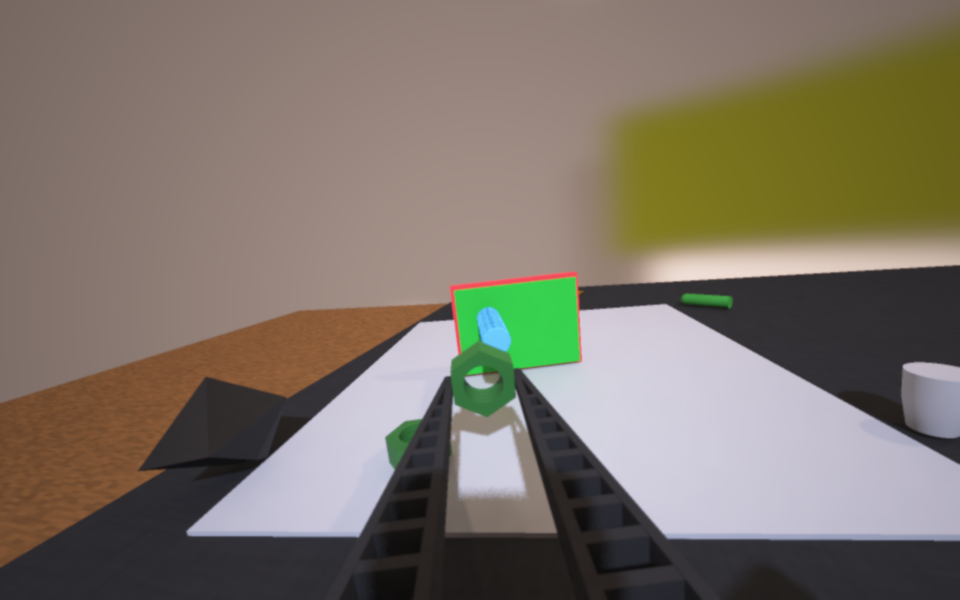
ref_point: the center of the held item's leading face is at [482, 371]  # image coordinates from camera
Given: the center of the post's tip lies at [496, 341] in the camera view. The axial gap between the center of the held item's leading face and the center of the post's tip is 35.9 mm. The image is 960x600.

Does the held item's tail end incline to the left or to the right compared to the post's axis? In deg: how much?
Left, 1.6°
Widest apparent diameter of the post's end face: 27 px
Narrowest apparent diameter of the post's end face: 25 px
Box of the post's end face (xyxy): [483, 328, 510, 354]
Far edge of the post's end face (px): [500, 353]
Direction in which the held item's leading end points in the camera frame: [-0.05, -0.22, 0.98]
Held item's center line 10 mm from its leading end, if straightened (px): [483, 380]
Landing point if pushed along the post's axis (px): [477, 347]
